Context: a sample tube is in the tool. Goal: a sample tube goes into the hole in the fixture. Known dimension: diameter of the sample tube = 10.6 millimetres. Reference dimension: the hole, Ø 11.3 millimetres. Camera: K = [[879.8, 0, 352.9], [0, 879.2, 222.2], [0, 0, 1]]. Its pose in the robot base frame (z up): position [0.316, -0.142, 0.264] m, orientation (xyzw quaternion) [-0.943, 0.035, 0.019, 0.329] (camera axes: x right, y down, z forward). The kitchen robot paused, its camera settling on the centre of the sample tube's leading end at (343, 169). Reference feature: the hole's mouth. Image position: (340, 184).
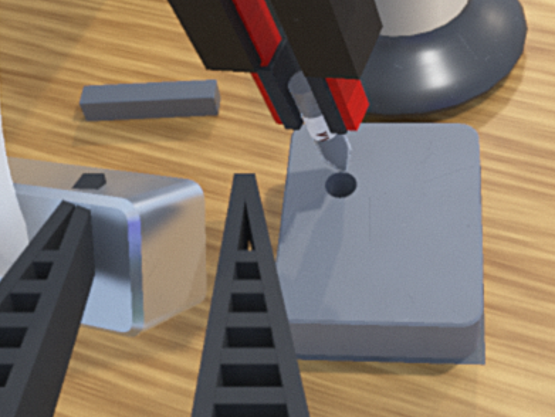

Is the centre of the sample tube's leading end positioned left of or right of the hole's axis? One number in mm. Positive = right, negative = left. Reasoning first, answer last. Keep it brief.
Tip at (343, 169), hole at (340, 184)
Gap along the axis ≈ 4.0 mm
Pushed straight in, it lands at (344, 176)
Its miss has a component of 4.8 px right
Scale that way ≈ 2.85 px/mm
Offset = 4.8 / 2.85 = 1.7 mm
So: 1.7
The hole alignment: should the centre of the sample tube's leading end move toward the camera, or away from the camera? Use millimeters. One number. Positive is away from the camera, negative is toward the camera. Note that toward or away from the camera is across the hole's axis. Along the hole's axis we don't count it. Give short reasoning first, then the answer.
Tip at (343, 169), hole at (340, 184)
Gap along the axis ≈ 4.0 mm
Pushed straight in, it lands at (344, 176)
Its miss has a component of 7.7 px away from the camera
Scale that way ≈ 2.32 px/mm
Offset = 7.7 / 2.32 = 3.3 mm
So: -3.3
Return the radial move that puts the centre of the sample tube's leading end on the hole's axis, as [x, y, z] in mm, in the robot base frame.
[-1.5, -3.4, -0.4]
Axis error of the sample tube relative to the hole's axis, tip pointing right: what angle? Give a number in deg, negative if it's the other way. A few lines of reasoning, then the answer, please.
Tip at (343, 169)
30 mm back along its center line: (318, 112)
If it were straight, that would be at (337, 115)
The difference has a component of 18.3 px left
At about 3.12 px/mm, that's 18.3 / 3.12 = 5.9 mm
Its rear end leans asin(5.9 / 30) = 11° that way, so its tip points right
So: 11
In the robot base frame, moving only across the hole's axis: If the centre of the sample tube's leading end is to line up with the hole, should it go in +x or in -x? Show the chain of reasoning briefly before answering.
Move right ≈ -1.7 mm, along [1.00, 0.05, 0.02]
Move away from the camera ≈ -3.3 mm, along [-0.05, 0.99, 0.10]
x: -1.7 × 1.0 + -3.3 × -0.05 = -1.5 mm
So: -x
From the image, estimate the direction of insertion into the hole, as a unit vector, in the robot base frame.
[0.01, 0.10, -0.99]
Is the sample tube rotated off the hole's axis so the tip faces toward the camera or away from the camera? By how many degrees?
toward, 5°
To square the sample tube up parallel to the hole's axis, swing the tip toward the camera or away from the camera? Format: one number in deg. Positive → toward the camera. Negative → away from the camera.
-5
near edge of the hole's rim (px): (342, 198)
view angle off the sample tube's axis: 43°
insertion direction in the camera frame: [0.06, 0.53, 0.84]
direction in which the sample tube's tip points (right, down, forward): [0.27, 0.57, 0.78]
